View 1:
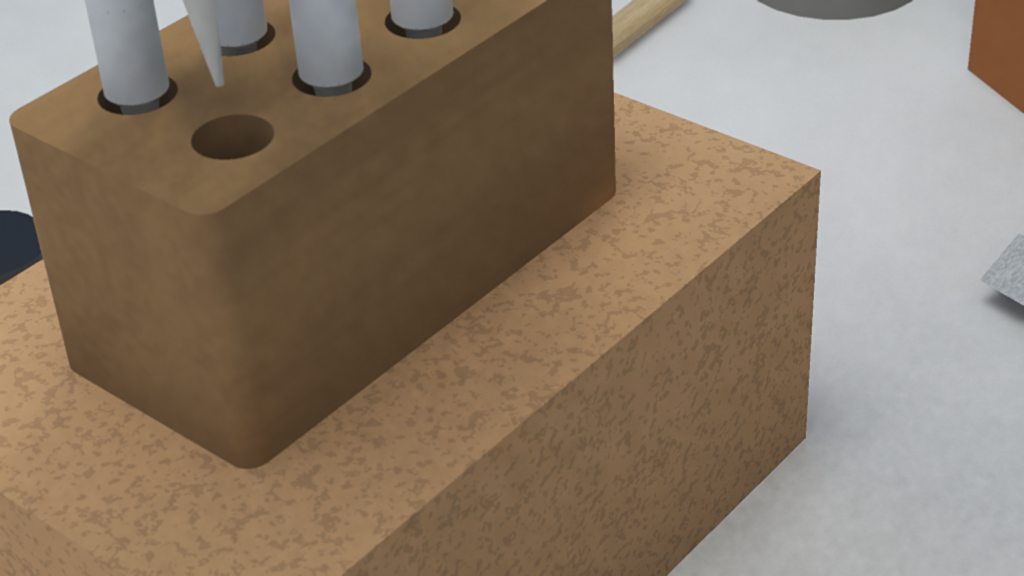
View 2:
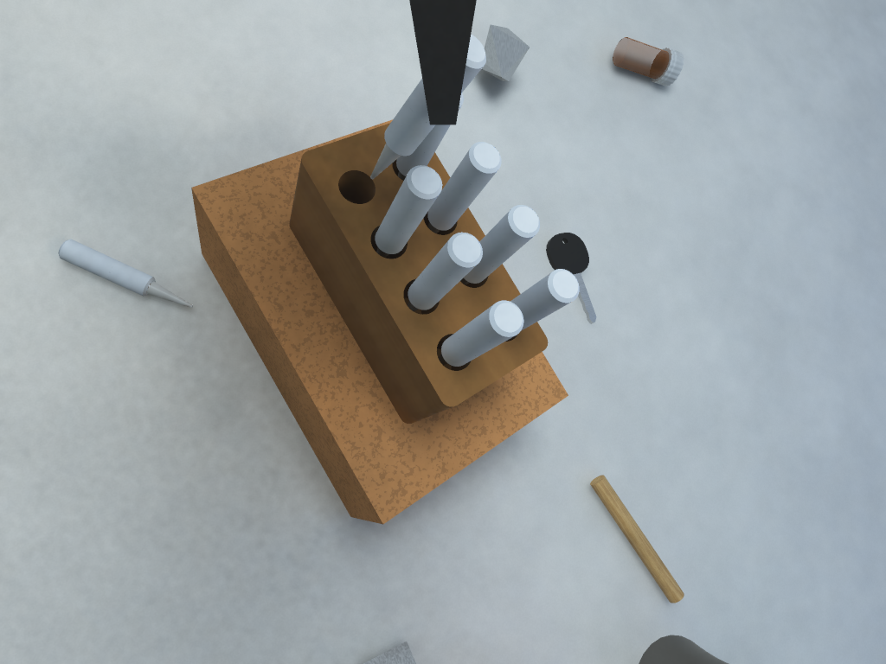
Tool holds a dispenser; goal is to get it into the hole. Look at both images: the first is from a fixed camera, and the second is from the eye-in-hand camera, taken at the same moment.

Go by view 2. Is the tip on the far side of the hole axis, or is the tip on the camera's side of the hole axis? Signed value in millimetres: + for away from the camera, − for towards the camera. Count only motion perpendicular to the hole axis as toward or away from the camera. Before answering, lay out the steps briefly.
View 2: tip at (372, 177), hole at (357, 187)
View 1: tip at (219, 84), hole at (232, 136)
Let g be the gap along the axis, d the offset away from view 2's camera, and s the offset to the right in view 2
s ≈ 3.3 mm
In view 2 it looks 4.7 mm out along the axis: 0.52 g + 0.85 d - 0.01 s = 4.7
In view 1 it looks 7.9 mm out along the axis: 0.85 g + 0.1 d + 0.52 s = 7.9
Solving: g = 7.1 mm, d = 1.2 mm
So: 1.2
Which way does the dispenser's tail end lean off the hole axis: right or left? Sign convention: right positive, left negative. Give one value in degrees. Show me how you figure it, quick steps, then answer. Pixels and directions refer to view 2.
Tip at (372, 177)
50 mm back along its center line: (449, 75)
If it were straight, that would be at (416, 72)
The difference has a component of 32.2 px right
At about 4.13 px/mm, that's 32.2 / 4.13 = 7.8 mm
Its tail end leans asin(7.8 / 50) = 9° that way, so its tip points left
So: 9
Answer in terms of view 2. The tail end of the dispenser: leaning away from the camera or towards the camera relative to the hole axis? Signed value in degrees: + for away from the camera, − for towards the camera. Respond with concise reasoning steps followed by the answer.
Tip at (372, 177)
50 mm back along its center line: (449, 75)
If it were straight, that would be at (416, 72)
The difference has a component of 15.2 px away from the camera
At about 3.15 px/mm, that's 15.2 / 3.15 = 4.8 mm
Its tail end leans asin(4.8 / 50) = 6° that way, so its tip points towards the camera
So: 6
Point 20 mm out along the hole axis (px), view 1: (213, 19)
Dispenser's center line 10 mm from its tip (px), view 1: (204, 21)
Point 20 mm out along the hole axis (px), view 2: (369, 154)
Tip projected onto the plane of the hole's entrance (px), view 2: (367, 188)
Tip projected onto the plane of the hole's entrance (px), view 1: (226, 125)
